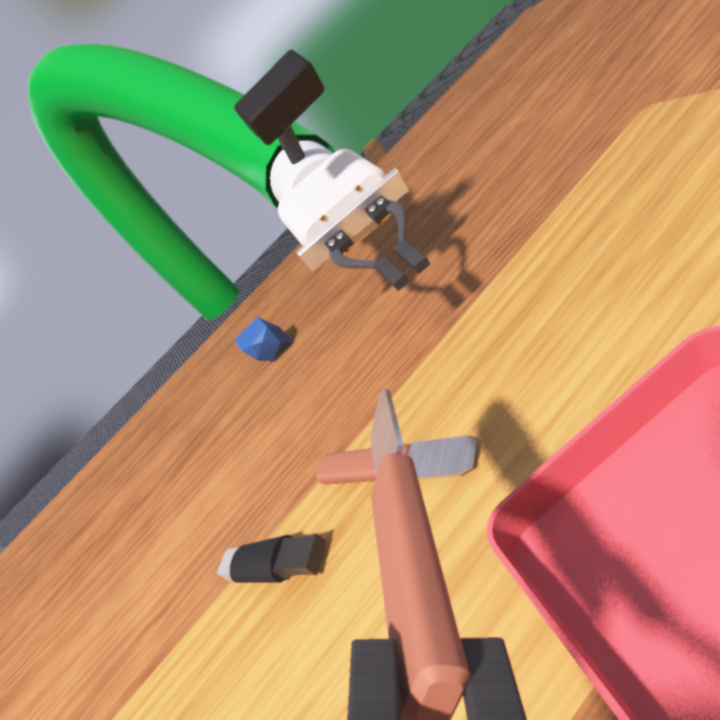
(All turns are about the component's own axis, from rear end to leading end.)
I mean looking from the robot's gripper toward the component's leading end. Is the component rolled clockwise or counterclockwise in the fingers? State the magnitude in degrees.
Clockwise, 16°
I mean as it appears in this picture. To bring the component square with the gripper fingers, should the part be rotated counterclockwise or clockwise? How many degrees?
Counterclockwise, 16°
